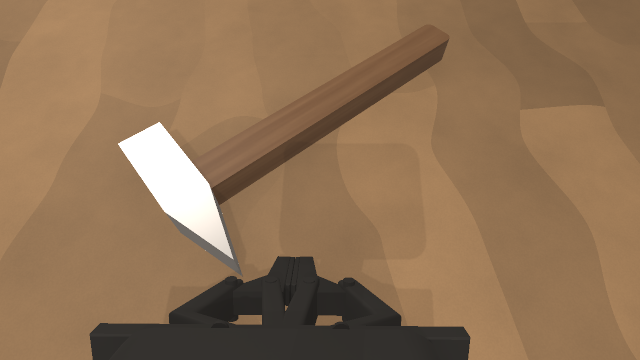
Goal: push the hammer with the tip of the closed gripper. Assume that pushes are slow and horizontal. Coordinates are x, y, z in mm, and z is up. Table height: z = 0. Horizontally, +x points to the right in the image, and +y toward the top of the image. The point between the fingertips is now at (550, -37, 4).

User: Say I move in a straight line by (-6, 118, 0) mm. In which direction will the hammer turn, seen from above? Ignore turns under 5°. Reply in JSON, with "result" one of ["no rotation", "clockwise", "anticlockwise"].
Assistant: {"result": "anticlockwise"}
